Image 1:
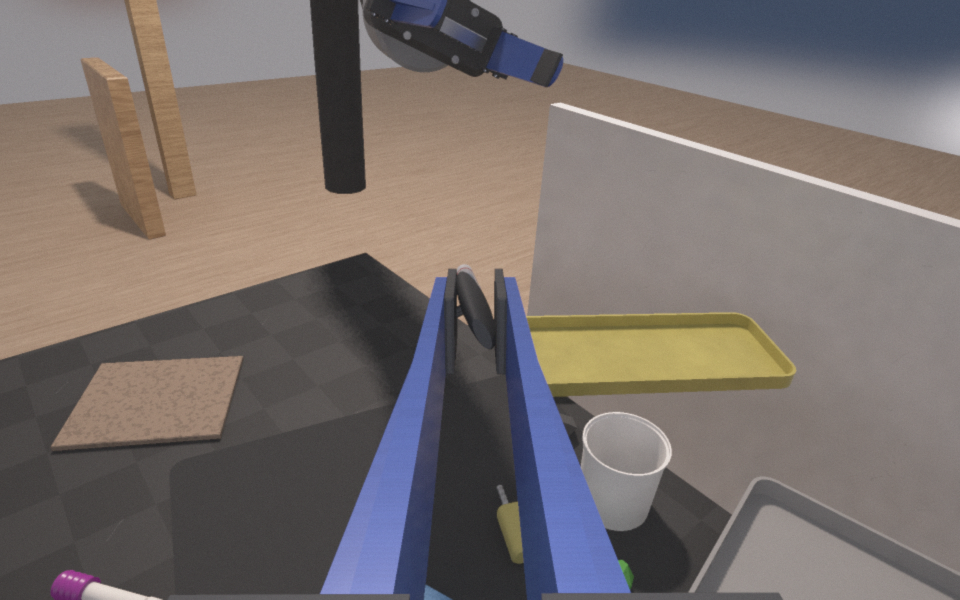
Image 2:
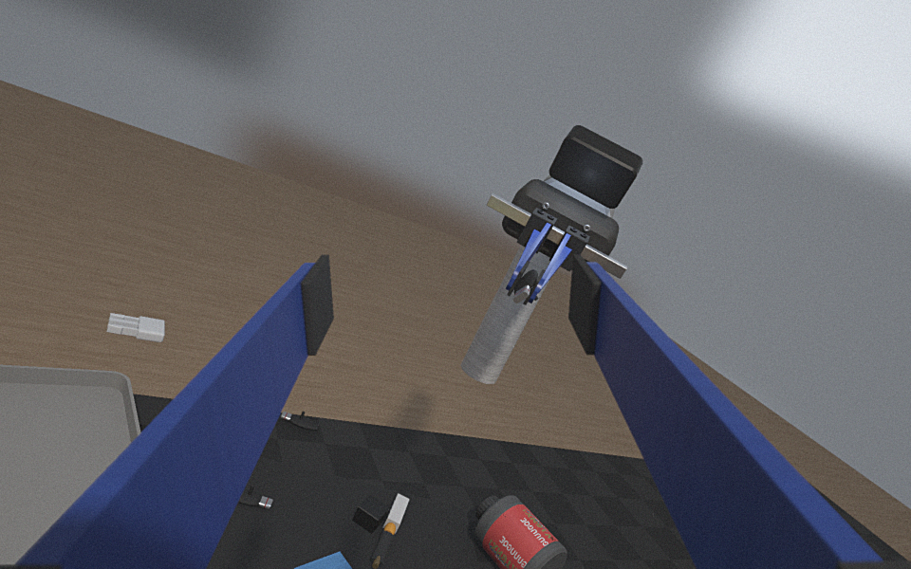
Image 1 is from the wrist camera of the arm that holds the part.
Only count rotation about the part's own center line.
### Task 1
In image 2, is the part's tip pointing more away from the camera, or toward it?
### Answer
Toward
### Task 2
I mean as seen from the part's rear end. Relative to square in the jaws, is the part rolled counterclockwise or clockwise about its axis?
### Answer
Counterclockwise
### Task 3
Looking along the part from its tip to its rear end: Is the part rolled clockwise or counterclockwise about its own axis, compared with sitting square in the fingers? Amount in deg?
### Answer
Clockwise, 25 degrees
